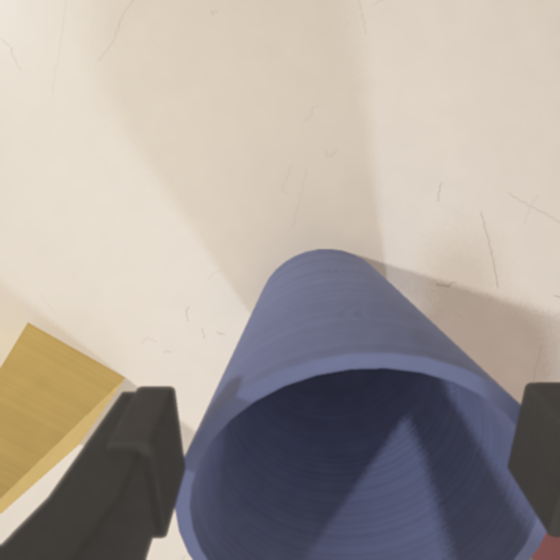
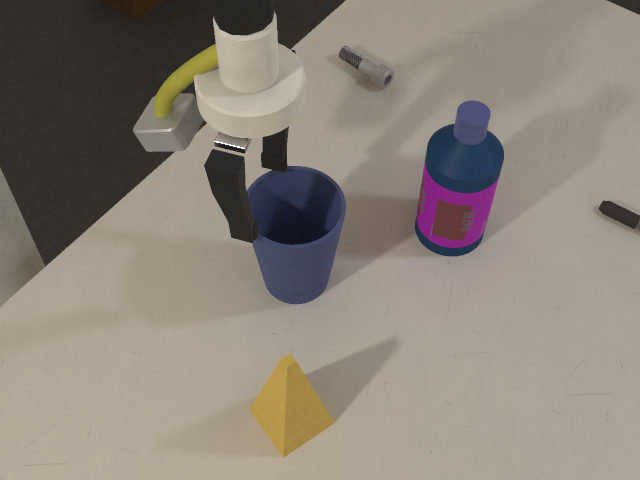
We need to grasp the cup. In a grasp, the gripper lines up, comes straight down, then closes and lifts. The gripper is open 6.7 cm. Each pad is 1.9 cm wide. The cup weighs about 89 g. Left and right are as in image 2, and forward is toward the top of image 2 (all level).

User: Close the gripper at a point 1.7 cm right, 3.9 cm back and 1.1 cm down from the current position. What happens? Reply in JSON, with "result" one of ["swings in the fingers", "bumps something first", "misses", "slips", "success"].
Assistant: {"result": "success"}
